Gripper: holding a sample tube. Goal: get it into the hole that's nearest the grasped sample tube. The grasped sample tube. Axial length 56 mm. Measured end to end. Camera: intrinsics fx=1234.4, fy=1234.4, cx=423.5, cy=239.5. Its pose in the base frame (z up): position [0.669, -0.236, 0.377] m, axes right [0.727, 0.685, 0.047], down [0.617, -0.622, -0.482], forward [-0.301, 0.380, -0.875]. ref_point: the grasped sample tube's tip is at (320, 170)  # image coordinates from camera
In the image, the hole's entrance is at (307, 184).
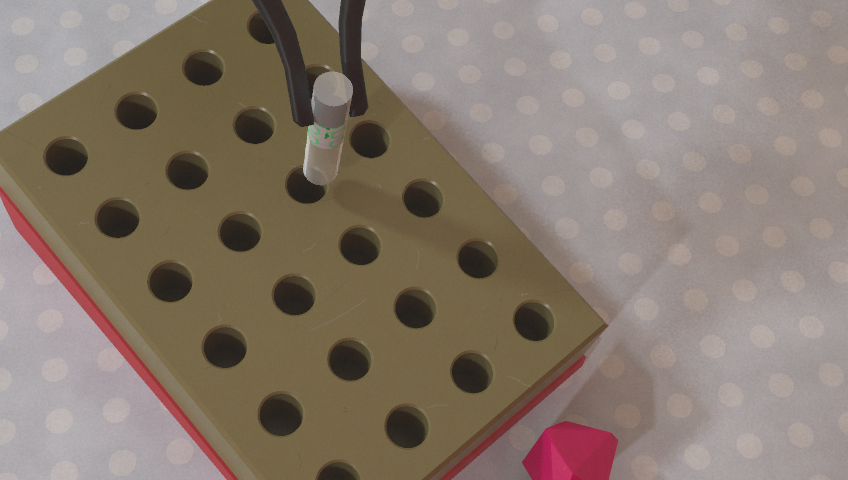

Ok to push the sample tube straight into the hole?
No. Move the sample tube 3.8 mm left and 1.8 mm toward the camera. Then guide it straight in.
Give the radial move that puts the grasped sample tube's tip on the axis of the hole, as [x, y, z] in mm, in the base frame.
[-1.9, -3.8, 0.2]
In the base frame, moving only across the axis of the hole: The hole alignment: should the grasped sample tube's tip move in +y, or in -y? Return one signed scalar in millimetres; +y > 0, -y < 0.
-3.8
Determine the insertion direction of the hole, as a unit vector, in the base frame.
[-0.14, 0.01, -0.99]
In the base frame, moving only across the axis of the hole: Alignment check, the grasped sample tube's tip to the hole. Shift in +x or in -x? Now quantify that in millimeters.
-x, 1.9 mm
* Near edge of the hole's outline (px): (304, 202)
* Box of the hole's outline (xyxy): [286, 166, 327, 202]
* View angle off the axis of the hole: 25 degrees
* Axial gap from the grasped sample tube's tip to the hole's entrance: 8.5 mm
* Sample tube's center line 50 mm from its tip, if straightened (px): (331, 98)
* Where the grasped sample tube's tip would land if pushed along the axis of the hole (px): (318, 181)
